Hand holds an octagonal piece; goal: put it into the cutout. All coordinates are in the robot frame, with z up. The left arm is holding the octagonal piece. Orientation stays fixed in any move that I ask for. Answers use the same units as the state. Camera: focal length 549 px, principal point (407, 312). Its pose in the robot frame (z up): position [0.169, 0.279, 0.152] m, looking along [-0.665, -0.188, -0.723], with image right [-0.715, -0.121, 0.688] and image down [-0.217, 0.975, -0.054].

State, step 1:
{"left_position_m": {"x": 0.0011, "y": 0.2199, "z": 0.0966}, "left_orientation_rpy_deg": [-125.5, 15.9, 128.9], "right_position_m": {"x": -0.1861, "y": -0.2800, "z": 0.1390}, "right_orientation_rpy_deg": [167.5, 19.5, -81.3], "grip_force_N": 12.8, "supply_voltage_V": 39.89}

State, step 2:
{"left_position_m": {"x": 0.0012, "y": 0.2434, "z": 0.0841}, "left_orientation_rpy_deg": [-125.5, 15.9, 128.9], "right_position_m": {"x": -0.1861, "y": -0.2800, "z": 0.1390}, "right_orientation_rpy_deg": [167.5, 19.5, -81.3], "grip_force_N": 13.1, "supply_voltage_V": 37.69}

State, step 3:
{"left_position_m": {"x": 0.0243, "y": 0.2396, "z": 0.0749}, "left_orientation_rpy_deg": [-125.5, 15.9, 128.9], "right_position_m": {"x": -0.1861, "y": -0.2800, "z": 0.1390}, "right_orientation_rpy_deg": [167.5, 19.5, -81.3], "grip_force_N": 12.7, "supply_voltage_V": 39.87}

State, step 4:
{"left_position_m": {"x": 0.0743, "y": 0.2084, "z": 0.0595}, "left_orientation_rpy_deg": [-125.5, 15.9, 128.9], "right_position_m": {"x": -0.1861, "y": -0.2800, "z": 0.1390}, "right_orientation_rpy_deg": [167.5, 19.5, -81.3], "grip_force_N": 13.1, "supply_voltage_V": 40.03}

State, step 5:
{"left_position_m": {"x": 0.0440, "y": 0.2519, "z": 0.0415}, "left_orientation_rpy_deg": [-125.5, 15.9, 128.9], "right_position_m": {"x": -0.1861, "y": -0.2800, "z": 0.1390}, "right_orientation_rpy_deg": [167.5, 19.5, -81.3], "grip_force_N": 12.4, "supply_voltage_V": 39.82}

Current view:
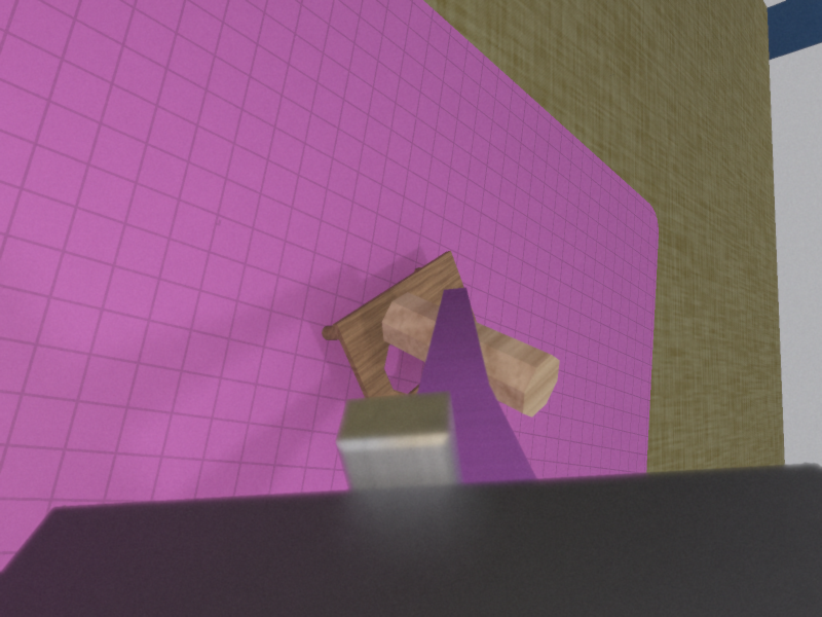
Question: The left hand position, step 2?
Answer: {"x": 0.0012, "y": 0.2434, "z": 0.0841}
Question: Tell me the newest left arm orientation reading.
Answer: [-125.5, 15.9, 128.9]
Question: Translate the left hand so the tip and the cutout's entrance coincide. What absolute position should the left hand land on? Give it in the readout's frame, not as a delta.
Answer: {"x": 0.0303, "y": 0.2643, "z": 0.0328}
